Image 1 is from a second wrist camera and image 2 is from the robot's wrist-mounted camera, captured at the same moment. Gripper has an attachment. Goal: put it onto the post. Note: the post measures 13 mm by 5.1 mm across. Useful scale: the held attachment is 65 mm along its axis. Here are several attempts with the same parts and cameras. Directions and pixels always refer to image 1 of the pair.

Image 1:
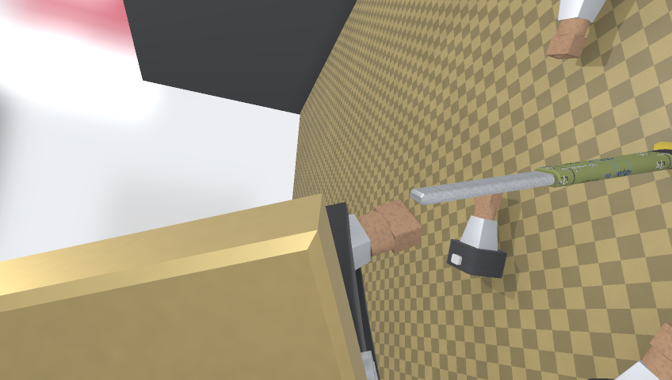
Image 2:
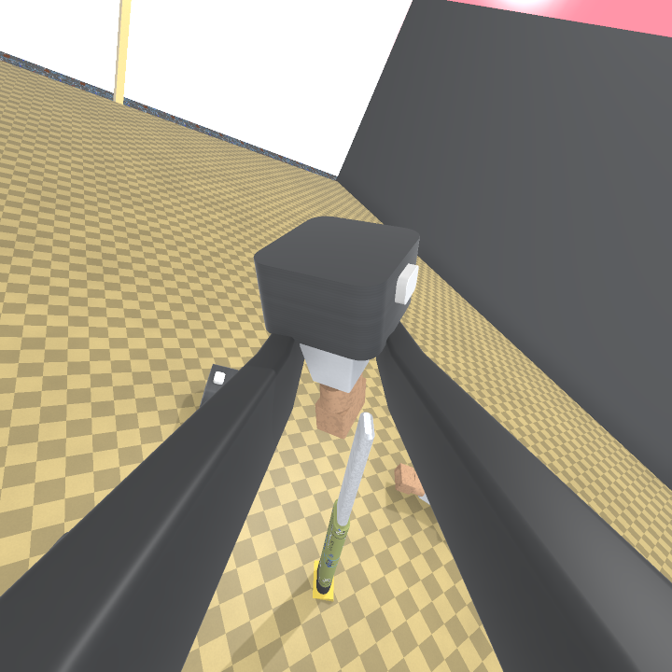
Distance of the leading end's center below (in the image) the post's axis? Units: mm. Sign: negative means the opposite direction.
9

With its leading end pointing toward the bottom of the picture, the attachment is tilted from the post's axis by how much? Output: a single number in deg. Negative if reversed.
-9

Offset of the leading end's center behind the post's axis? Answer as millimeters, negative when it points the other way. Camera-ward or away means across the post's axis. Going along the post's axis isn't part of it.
4
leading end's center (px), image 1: [409, 221]
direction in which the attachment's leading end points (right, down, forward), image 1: [0.93, -0.28, 0.23]

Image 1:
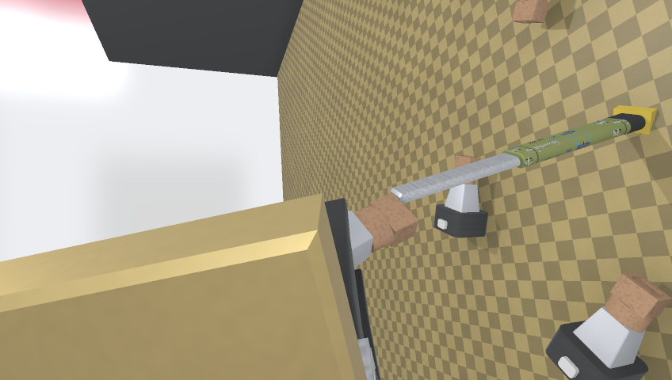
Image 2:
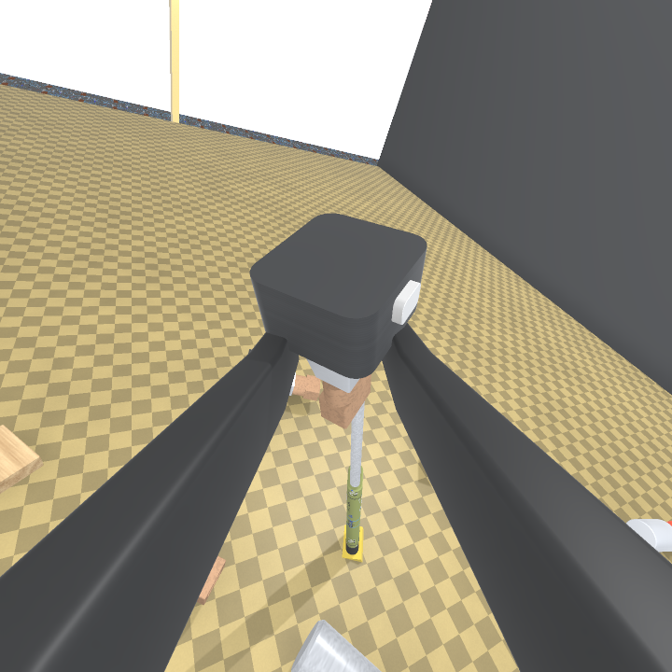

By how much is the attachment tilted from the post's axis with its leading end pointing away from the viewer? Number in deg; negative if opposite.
8

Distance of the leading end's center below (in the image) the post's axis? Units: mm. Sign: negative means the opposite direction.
9

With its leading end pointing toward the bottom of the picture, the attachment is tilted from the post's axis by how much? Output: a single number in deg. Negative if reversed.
-5

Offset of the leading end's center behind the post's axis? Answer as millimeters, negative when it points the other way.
-7
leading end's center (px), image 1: [403, 213]
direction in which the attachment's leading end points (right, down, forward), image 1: [0.87, -0.34, 0.37]

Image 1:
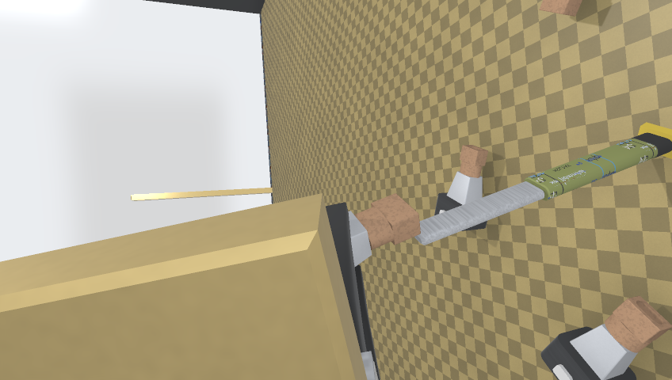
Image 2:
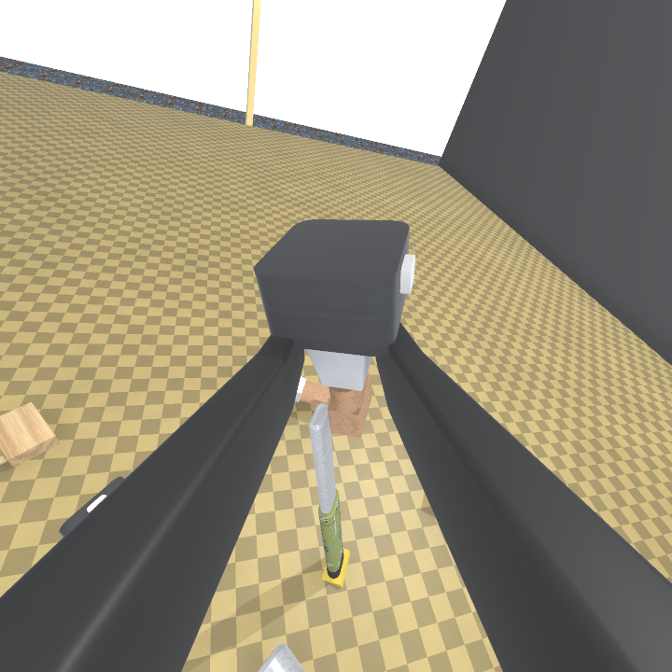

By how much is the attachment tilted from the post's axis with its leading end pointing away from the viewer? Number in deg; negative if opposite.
-1

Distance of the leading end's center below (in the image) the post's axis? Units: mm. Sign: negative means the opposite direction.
-10

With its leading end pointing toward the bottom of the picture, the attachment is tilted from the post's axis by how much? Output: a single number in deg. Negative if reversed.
-2

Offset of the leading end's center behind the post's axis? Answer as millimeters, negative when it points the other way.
-7
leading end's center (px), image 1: [408, 212]
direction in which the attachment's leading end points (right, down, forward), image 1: [0.91, -0.35, 0.22]

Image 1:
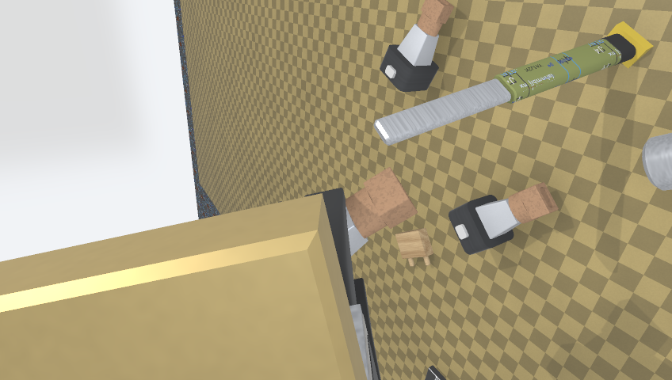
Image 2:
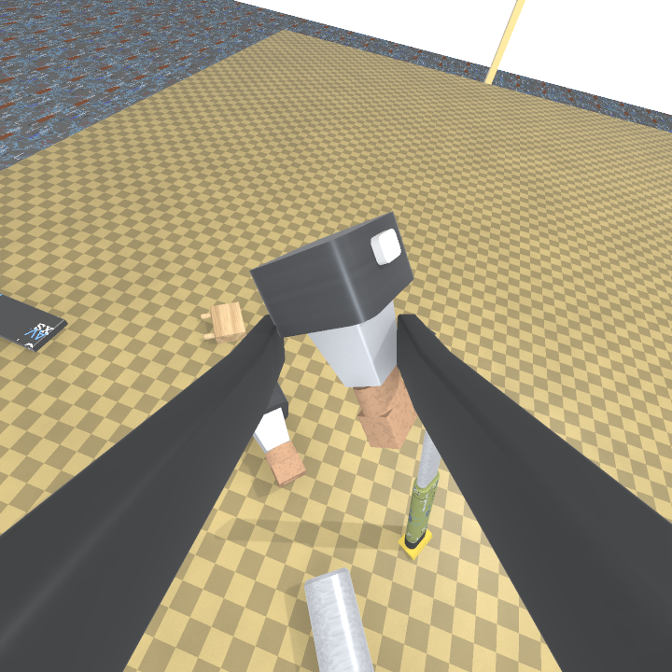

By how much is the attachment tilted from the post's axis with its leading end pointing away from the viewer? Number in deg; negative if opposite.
-26

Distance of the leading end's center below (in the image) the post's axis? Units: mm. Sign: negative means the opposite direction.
24

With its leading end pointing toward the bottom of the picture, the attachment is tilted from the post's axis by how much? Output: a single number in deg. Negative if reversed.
-11

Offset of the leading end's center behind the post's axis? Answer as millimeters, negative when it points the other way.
-11
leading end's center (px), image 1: [403, 189]
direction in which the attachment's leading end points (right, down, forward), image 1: [0.84, -0.52, -0.17]

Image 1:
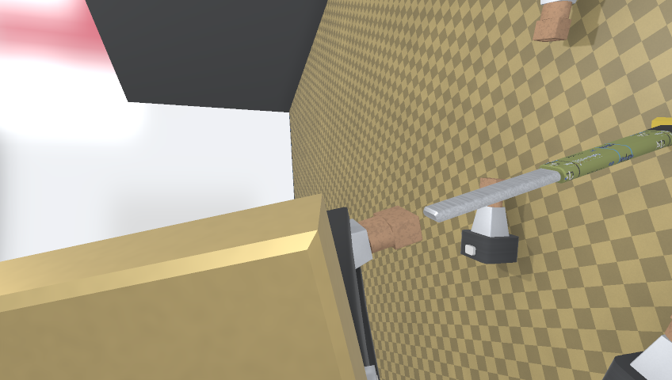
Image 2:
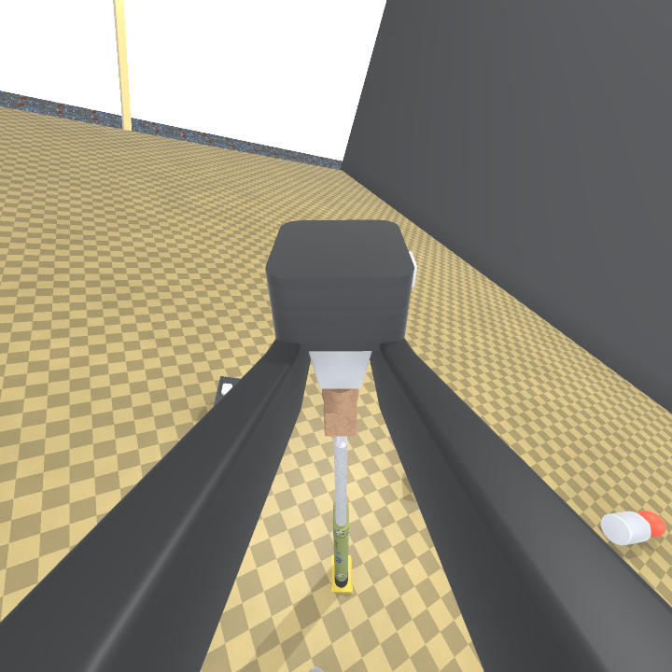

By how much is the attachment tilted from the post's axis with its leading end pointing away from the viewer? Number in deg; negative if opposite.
0

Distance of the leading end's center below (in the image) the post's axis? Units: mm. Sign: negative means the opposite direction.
0

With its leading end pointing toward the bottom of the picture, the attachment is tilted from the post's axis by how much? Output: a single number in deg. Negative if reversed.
0

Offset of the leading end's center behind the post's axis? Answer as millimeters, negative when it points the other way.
0
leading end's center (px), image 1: [409, 221]
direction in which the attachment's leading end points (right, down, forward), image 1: [0.93, -0.28, 0.23]
